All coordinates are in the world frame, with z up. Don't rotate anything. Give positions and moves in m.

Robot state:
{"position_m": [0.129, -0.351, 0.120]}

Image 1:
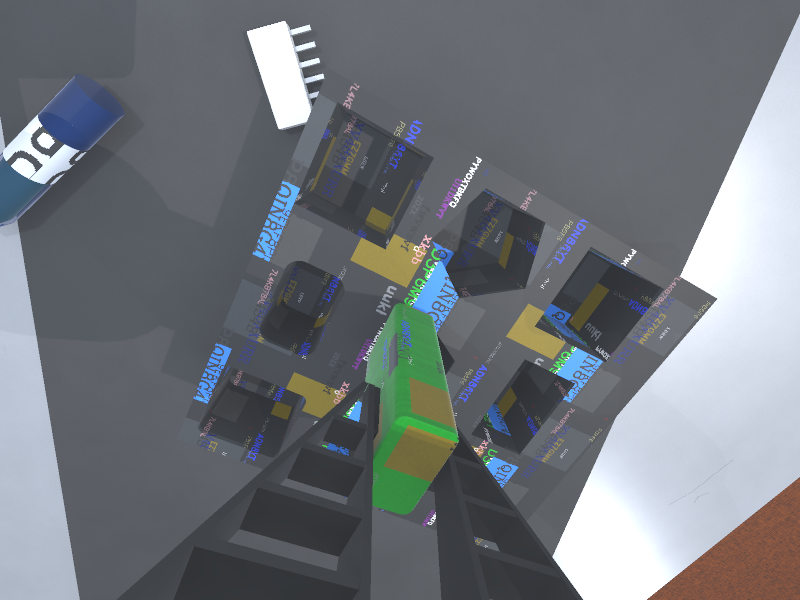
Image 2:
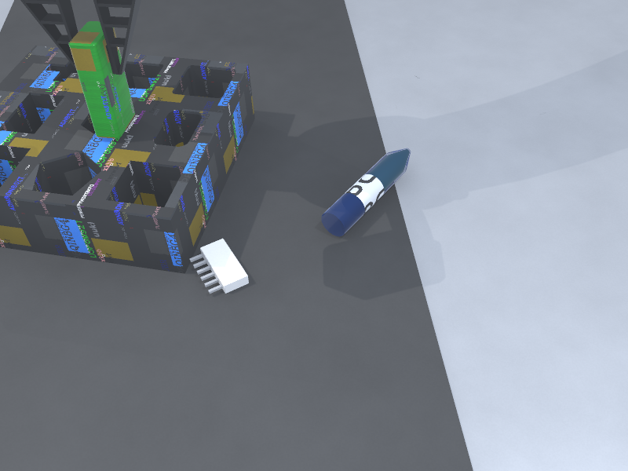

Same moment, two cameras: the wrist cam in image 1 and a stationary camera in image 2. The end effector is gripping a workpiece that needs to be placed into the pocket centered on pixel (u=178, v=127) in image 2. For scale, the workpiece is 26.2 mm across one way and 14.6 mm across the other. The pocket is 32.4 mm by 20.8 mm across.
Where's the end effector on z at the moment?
0.120
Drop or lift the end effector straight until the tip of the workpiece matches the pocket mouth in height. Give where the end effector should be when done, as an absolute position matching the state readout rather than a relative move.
[0.129, -0.351, 0.118]
